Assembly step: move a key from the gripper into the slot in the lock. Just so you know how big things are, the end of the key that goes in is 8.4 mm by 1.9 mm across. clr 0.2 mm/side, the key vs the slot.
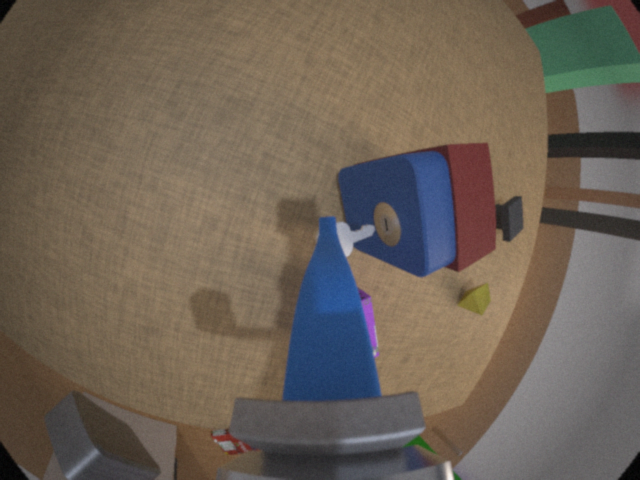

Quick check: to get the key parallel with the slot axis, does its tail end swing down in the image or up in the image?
up

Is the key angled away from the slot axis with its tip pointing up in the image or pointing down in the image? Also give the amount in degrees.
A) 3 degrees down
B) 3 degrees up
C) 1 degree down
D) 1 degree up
B

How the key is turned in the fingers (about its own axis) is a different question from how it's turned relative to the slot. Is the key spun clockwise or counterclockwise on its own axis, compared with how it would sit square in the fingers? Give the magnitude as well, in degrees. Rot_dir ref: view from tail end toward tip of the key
Hard to tell from this view: somewhere between 3 degrees clockwise and 33 degrees counterclockwise. I'd look again from closer, or from another side.

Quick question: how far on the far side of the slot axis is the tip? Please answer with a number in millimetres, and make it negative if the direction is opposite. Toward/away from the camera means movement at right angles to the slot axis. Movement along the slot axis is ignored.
1.9

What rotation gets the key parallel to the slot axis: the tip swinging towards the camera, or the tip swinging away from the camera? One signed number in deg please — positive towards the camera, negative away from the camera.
5

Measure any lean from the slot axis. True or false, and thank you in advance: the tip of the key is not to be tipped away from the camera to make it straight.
True

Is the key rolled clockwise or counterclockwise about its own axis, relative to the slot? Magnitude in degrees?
Can't tell exactly from this view: somewhere between 10 degrees clockwise and 26 degrees counterclockwise. A closer look or another angle would help.

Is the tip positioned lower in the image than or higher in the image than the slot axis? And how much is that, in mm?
higher, 0.6 mm

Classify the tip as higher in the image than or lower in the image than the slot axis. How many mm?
higher, 0.6 mm
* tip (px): (373, 227)
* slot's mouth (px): (386, 224)
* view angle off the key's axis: 56 degrees
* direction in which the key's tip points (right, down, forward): [0.87, -0.30, 0.38]
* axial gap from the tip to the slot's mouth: 9.0 mm
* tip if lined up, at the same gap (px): (375, 228)
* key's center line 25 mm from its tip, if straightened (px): (339, 238)
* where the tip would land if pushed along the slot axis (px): (384, 224)
